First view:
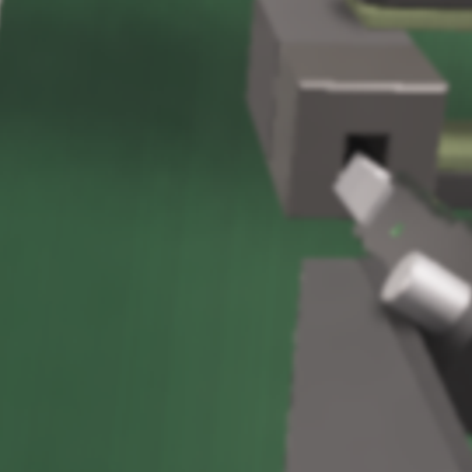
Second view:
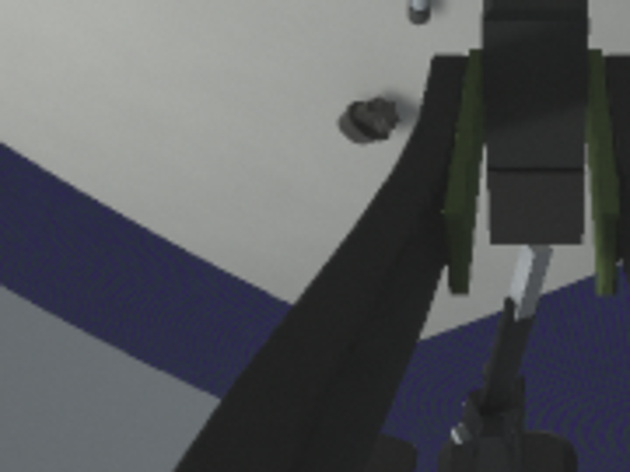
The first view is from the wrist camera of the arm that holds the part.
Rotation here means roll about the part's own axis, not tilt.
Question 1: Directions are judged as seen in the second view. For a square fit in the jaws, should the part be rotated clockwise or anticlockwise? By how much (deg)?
Clockwise, 31°
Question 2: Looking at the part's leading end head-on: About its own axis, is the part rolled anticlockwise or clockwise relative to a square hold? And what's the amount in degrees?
Anticlockwise, 31°
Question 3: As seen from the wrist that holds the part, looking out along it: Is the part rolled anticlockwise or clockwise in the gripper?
Clockwise
